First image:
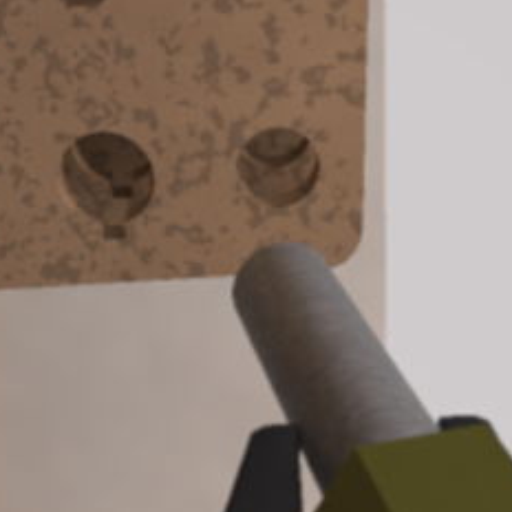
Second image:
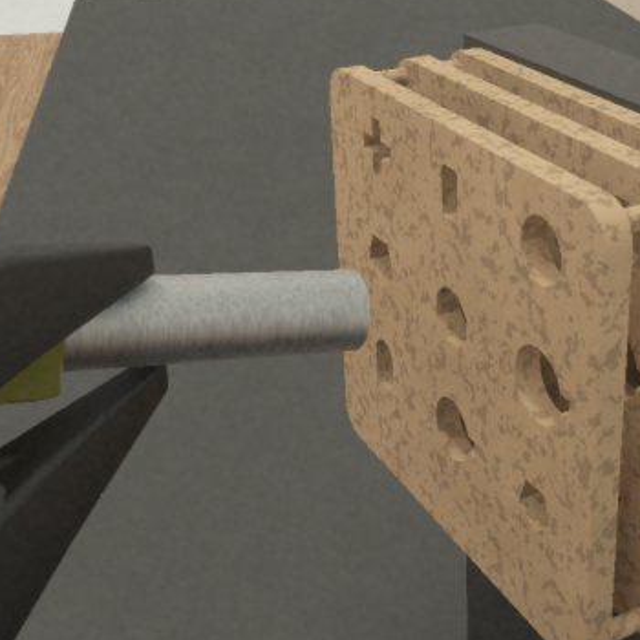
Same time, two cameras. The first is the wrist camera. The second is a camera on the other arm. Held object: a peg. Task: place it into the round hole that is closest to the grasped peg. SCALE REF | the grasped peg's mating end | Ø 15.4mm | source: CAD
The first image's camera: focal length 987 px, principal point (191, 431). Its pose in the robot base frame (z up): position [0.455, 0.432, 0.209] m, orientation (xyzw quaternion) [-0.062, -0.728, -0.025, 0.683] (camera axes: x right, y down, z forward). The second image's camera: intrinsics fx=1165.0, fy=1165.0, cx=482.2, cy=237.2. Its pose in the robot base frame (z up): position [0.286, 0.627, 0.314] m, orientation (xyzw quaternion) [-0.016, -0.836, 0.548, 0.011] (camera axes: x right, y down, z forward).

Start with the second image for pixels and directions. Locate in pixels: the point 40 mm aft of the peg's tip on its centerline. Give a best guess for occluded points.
(140, 321)
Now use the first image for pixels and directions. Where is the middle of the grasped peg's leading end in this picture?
(281, 288)
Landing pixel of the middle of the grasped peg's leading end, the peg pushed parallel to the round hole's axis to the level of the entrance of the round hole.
(270, 177)
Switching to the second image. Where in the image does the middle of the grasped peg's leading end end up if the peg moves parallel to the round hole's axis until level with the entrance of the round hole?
(544, 260)
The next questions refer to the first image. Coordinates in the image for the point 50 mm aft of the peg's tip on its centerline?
(396, 491)
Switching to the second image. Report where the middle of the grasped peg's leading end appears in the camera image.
(351, 310)
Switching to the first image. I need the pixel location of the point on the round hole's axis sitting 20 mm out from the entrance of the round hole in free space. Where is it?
(283, 212)
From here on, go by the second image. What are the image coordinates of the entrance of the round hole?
(540, 251)
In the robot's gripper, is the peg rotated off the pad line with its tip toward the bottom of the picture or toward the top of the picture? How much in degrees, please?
down, 12 degrees
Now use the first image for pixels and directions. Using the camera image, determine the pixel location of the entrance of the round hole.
(277, 168)
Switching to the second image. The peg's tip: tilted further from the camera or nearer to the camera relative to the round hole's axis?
further
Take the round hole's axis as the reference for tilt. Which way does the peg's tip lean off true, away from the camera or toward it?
Away
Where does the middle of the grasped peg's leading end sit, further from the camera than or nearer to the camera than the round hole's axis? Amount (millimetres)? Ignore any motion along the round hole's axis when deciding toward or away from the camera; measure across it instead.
nearer, 1 mm
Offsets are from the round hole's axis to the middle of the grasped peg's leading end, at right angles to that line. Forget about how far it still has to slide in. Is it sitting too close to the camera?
Yes
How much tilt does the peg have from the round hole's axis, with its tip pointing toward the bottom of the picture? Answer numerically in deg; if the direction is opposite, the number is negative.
10
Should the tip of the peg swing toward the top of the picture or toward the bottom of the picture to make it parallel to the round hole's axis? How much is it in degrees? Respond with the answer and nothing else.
up, 10 degrees
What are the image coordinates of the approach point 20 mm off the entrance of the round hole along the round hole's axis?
(456, 272)
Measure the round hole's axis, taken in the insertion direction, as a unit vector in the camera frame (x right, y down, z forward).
[0.86, -0.21, 0.47]
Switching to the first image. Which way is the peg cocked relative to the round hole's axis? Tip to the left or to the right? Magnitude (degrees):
left, 12 degrees
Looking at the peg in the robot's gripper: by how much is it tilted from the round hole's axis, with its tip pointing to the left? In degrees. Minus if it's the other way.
12
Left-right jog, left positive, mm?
-2 mm
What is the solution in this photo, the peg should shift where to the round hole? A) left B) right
B
